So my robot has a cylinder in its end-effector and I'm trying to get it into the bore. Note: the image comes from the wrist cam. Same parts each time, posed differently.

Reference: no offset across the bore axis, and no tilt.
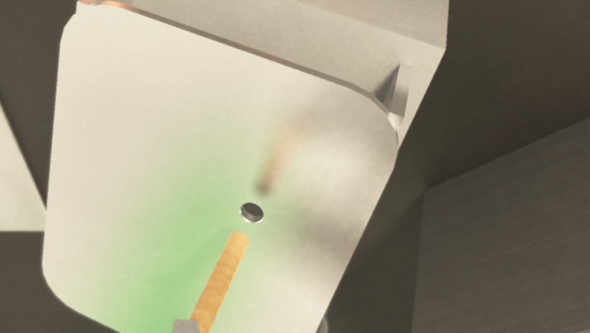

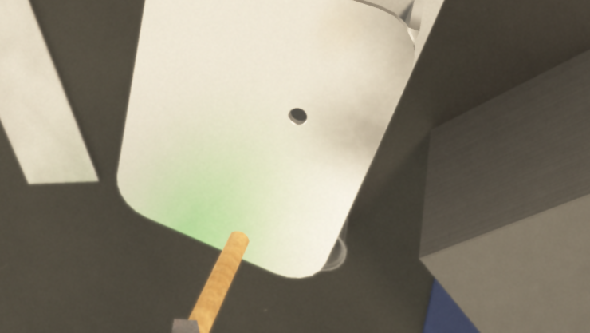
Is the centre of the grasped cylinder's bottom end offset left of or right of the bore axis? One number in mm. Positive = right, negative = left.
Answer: 0
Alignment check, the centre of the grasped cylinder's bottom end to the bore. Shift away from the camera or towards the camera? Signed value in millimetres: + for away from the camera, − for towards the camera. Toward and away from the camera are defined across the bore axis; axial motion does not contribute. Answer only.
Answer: 0
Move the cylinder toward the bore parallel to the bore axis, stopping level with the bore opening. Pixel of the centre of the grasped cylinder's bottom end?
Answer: [297, 115]
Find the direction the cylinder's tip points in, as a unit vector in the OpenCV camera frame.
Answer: [0.37, -0.46, 0.81]

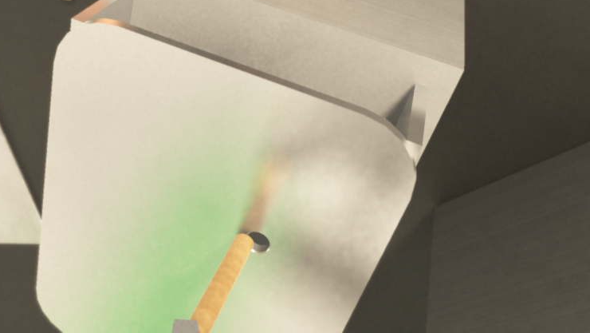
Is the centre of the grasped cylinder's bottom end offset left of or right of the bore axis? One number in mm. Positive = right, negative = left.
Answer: -3
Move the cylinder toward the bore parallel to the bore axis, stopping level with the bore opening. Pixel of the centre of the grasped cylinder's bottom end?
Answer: [245, 239]
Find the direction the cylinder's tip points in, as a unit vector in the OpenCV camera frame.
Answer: [0.41, -0.44, 0.80]

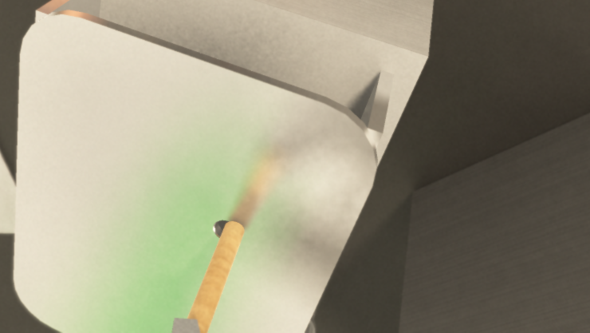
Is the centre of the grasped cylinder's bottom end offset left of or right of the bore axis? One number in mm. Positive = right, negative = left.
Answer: 2
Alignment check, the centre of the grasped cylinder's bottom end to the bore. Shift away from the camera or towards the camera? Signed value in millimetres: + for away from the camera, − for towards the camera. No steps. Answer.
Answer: 2
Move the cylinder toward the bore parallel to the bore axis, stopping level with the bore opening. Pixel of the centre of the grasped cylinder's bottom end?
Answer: [235, 228]
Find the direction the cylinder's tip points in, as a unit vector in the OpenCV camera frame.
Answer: [0.33, -0.53, 0.78]

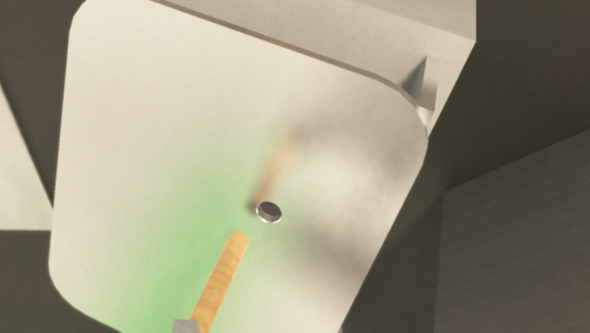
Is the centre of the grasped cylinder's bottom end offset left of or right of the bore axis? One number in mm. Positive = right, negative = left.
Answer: -3
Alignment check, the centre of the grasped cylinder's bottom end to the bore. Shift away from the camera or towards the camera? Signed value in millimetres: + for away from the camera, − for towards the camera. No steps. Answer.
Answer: -6
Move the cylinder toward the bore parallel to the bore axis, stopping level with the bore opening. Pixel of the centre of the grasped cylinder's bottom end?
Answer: [247, 223]
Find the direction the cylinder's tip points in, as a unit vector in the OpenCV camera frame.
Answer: [0.37, -0.45, 0.81]

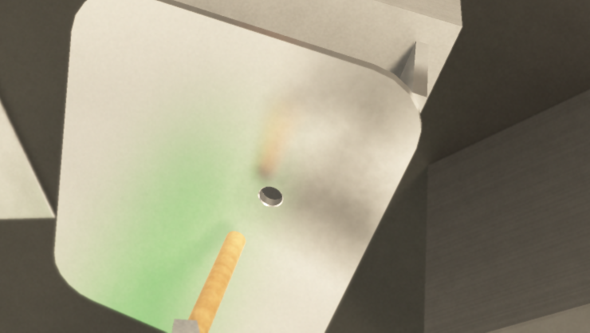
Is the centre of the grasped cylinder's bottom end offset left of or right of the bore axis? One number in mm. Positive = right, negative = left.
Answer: -4
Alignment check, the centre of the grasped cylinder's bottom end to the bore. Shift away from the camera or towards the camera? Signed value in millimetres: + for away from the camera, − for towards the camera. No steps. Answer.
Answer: -5
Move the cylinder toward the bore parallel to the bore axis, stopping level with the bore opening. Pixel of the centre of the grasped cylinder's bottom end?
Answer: [250, 203]
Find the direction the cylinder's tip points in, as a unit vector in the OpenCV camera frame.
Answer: [0.35, -0.45, 0.82]

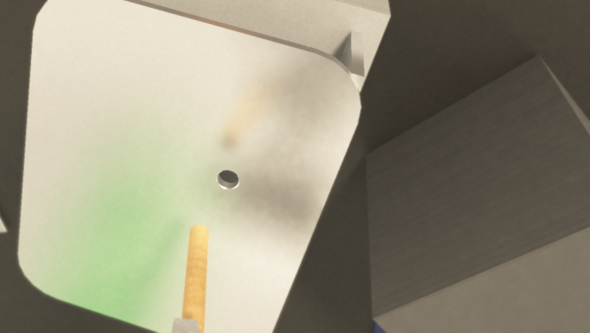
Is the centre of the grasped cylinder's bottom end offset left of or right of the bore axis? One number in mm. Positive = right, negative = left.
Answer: -3
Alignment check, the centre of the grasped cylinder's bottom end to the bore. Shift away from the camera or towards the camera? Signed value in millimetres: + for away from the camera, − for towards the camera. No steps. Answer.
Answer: -2
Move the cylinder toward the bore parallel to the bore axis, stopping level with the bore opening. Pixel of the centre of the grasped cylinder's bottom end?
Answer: [215, 181]
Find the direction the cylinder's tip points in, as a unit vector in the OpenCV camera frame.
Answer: [0.07, -0.49, 0.87]

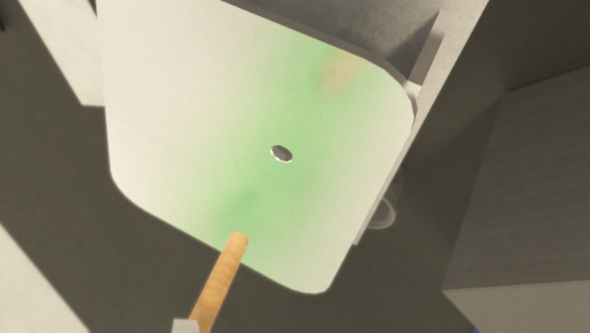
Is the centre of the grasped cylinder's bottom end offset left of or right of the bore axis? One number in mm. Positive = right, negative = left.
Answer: 2
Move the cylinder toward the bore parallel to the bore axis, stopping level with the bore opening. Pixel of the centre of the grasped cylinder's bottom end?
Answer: [287, 156]
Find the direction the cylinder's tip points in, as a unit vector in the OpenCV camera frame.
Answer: [0.37, -0.45, 0.81]
